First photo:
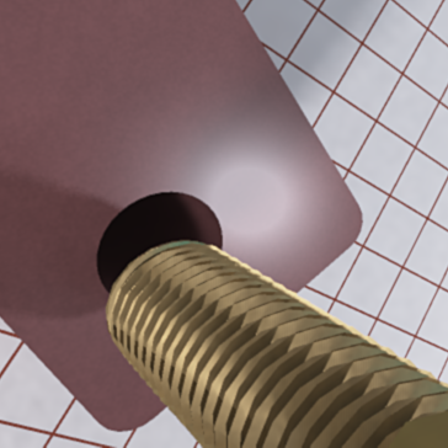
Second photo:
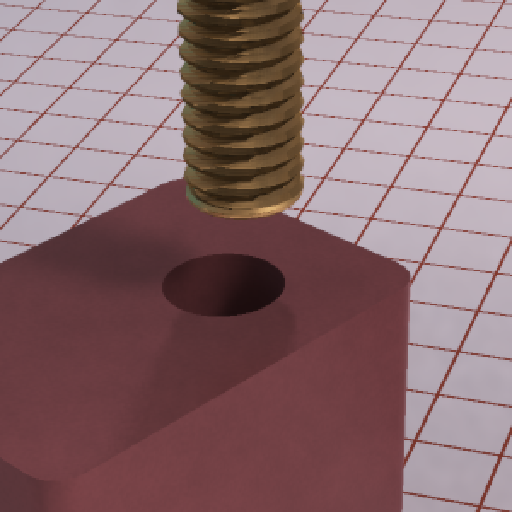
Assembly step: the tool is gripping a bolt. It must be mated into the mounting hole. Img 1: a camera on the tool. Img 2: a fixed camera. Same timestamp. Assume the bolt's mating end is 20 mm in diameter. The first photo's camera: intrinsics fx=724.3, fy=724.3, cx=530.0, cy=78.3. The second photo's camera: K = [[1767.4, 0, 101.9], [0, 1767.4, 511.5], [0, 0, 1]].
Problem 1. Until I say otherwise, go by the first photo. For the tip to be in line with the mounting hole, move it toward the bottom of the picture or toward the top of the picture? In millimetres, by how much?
up, 3.1 mm
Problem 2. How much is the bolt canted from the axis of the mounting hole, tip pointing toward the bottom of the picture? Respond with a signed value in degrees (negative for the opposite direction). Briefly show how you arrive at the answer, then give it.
Tip at (173, 300)
50 mm back along its center line: (323, 423)
If it were straight, that would be at (322, 420)
The difference has a component of 3.4 px toward the bottom of the picture
At about 8.87 px/mm, that's 3.4 / 8.87 = 0.4 mm
Its tail end leans asin(0.4 / 50) = 0° that way
So: 0
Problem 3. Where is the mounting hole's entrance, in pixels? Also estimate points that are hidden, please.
(163, 250)
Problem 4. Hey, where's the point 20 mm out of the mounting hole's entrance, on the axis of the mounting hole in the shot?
(202, 276)
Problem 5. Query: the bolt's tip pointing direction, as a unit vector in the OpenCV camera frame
[-0.69, -0.05, 0.72]
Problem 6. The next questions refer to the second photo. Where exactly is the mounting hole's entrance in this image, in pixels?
(223, 284)
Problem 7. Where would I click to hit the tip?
(244, 193)
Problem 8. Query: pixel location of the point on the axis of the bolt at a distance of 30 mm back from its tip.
(240, 19)
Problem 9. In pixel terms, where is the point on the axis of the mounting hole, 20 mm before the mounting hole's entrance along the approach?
(219, 179)
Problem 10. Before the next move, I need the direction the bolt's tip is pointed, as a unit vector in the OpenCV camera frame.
[0.07, 0.79, 0.60]
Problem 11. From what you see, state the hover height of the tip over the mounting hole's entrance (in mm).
18.9 mm
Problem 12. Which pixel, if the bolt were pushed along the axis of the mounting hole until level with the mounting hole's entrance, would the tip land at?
(247, 293)
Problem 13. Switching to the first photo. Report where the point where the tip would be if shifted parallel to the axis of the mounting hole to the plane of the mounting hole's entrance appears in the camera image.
(138, 272)
